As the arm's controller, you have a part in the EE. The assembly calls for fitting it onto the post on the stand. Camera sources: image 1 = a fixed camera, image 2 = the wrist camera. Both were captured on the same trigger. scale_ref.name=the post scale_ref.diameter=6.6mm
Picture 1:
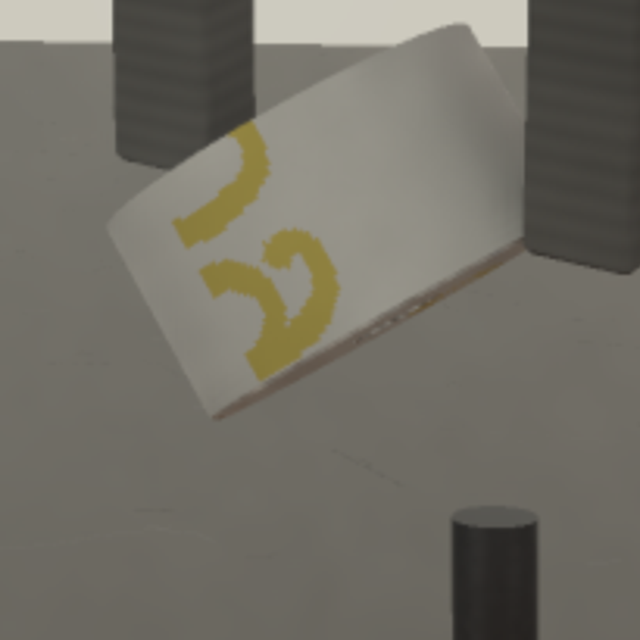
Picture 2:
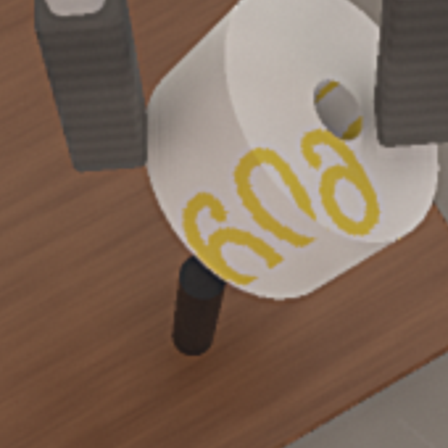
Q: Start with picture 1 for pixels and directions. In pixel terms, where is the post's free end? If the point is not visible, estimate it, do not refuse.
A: [494, 516]
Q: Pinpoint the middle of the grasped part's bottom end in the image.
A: [396, 319]
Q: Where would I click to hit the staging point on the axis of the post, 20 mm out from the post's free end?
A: [492, 255]
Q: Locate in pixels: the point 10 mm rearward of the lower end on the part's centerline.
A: [330, 202]
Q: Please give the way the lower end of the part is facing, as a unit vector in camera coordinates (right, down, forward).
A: [0.49, 0.86, -0.18]
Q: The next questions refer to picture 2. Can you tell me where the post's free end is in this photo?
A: [203, 276]
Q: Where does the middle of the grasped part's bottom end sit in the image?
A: [249, 179]
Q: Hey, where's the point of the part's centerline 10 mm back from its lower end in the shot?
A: [301, 138]
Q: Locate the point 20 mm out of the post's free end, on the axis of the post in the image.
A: [214, 211]
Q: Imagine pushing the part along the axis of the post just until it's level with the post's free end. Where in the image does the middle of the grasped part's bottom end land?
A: [237, 232]
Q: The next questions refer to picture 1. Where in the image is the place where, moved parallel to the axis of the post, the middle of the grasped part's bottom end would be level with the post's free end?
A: [397, 526]
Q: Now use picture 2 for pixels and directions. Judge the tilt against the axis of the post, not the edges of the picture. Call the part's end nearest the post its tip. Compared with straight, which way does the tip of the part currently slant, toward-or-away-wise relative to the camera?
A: Toward the camera
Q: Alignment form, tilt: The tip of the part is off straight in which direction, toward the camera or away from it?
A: The tip is off straight by 12.6° toward the camera.
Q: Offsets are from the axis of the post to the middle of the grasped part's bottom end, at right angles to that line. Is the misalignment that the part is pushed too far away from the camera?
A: Yes
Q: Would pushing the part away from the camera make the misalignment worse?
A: Yes
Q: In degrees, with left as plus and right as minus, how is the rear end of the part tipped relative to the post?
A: -29.1°
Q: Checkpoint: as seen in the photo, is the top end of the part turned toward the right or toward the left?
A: right
